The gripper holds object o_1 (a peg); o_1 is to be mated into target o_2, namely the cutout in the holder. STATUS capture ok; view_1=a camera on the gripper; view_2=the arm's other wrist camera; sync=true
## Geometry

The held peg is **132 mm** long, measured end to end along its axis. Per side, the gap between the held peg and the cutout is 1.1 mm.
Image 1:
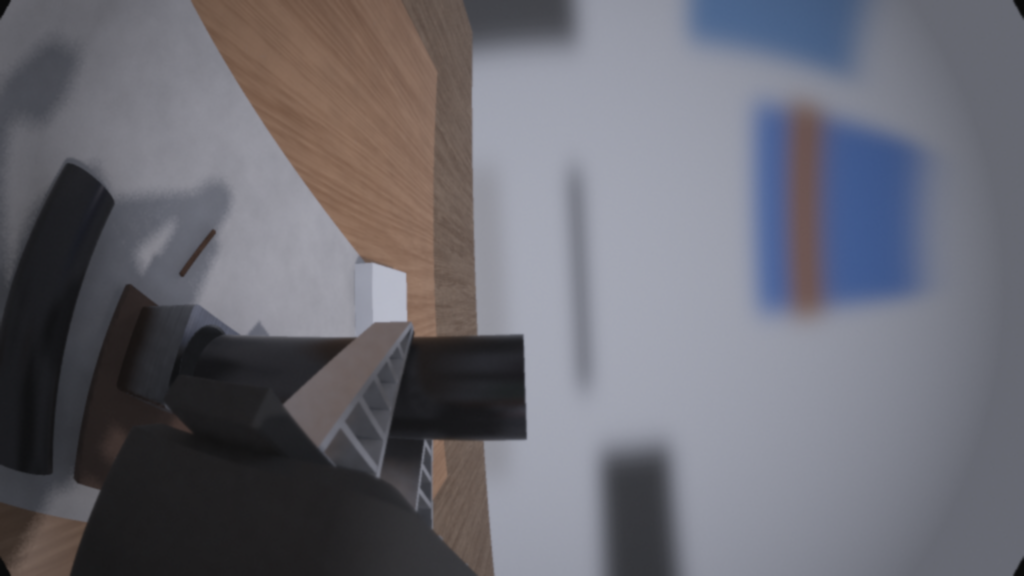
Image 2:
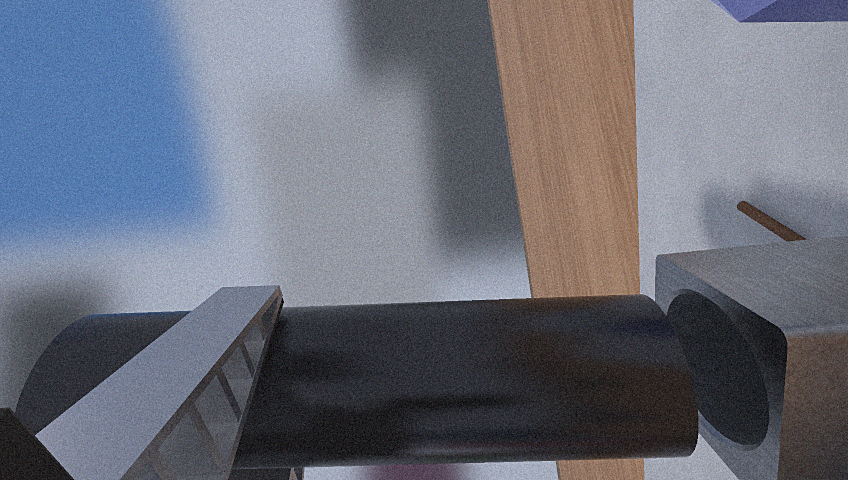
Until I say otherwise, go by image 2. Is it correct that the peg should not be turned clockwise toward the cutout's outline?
Yes
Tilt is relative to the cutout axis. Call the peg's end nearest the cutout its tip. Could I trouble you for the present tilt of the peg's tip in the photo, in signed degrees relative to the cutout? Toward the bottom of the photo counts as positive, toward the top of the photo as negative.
+4°
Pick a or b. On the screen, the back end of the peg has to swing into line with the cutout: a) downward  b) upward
a
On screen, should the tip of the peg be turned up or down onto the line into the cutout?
up
